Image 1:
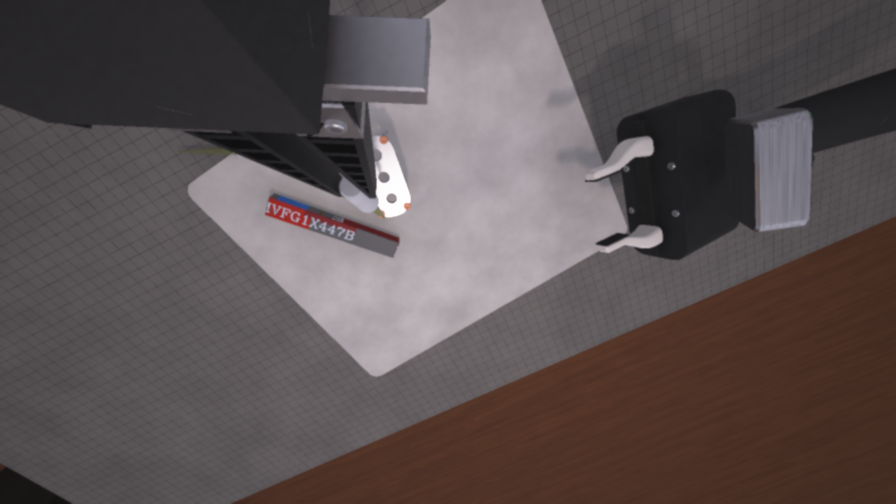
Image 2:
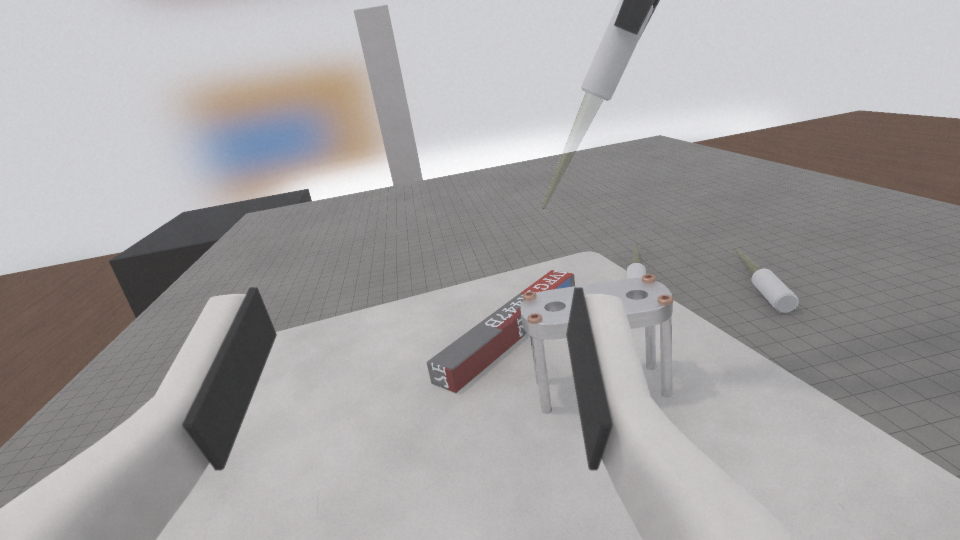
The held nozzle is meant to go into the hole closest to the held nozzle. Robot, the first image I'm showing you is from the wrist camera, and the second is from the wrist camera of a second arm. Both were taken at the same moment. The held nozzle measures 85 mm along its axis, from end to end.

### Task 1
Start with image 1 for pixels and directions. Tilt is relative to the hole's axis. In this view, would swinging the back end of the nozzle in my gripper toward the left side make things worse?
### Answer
Yes
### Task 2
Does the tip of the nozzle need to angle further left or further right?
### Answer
Further left
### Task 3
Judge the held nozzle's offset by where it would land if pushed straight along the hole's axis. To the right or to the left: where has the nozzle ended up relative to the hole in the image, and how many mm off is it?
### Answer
To the left, 4.1 mm
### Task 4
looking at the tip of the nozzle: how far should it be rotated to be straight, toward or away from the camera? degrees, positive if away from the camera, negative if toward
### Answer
-28°
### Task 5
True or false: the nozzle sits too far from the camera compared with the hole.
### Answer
True
